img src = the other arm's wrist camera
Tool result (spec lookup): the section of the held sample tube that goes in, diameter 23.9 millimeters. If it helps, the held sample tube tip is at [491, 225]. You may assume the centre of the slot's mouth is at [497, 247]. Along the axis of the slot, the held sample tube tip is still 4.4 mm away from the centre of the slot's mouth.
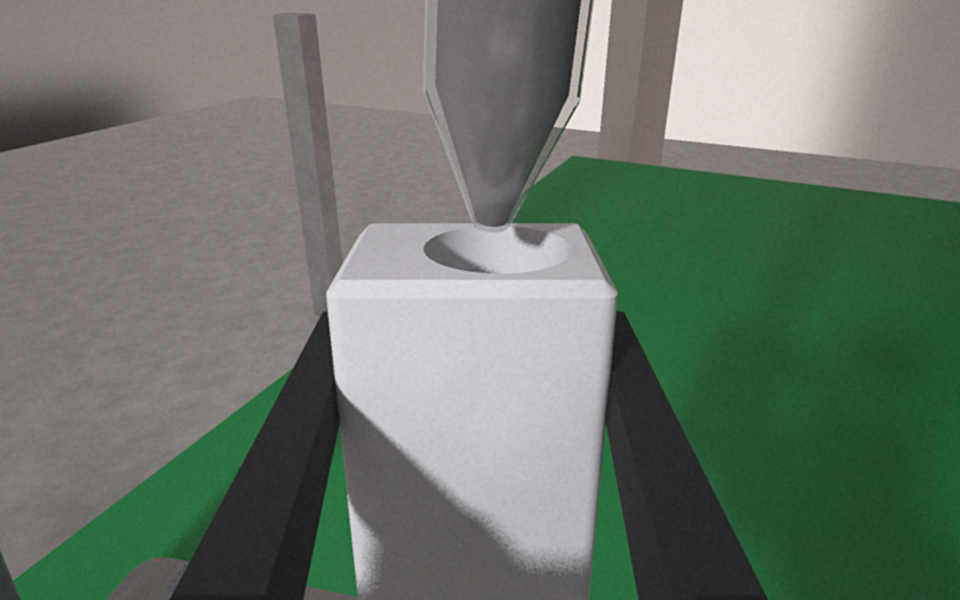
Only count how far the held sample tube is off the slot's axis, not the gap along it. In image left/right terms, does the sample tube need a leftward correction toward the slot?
No
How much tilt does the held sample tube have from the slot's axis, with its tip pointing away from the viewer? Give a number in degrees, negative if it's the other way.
5.0
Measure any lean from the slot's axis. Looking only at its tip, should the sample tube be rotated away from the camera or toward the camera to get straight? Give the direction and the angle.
Toward the camera, 5.0°
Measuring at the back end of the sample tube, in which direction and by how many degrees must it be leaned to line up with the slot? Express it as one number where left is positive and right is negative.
+4.0°
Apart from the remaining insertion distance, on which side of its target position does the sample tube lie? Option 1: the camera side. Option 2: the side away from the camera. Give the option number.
1
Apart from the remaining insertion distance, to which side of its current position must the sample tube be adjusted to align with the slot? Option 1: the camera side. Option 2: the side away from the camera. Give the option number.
2
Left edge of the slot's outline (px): [423, 246]
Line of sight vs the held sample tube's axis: 68.4 degrees
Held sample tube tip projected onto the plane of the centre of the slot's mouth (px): [490, 250]
